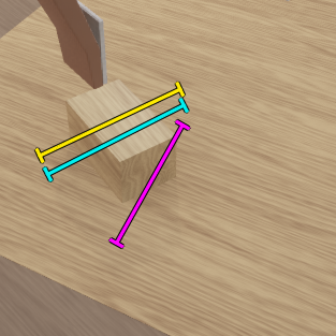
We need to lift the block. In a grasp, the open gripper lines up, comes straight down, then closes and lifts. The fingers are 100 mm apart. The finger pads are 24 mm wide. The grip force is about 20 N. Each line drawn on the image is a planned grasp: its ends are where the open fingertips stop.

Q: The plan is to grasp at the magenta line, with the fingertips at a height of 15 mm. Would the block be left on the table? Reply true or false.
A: true
